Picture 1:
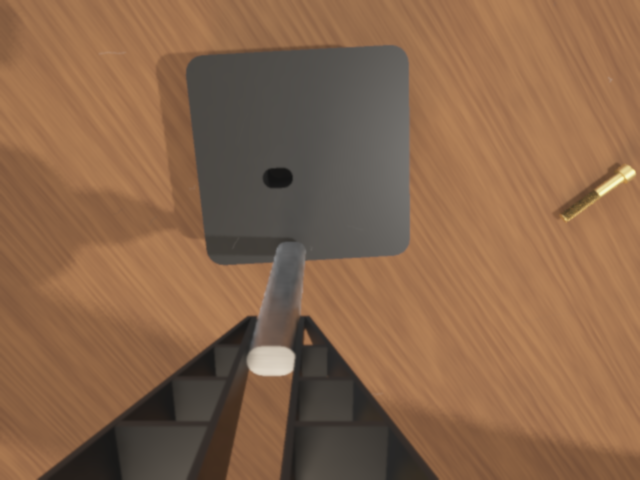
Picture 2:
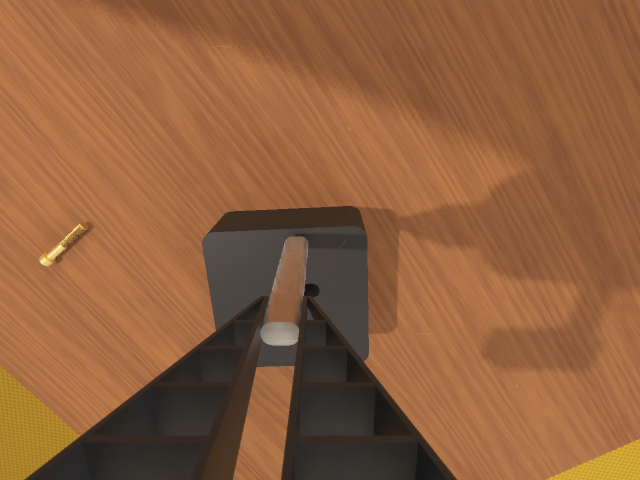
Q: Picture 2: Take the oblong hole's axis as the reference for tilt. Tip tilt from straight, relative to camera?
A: 2° away from the camera.
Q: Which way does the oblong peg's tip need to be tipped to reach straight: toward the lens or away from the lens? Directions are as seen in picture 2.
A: Toward the lens, by 2°.
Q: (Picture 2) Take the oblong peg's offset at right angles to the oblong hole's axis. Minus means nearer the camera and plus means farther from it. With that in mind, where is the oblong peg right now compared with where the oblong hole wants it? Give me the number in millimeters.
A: -32 mm
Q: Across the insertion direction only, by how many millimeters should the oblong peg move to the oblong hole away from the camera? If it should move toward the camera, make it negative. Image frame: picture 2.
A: +32 mm
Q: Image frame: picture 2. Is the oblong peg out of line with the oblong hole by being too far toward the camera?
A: Yes
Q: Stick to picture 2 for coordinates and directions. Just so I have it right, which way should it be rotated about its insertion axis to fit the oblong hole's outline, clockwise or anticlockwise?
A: Anticlockwise
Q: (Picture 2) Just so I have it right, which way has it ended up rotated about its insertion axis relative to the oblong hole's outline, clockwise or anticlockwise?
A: Clockwise
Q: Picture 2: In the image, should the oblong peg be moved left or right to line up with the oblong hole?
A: Right
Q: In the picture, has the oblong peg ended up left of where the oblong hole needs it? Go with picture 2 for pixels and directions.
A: Yes
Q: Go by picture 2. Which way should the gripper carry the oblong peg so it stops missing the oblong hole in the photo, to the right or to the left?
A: It should carry it to the right.
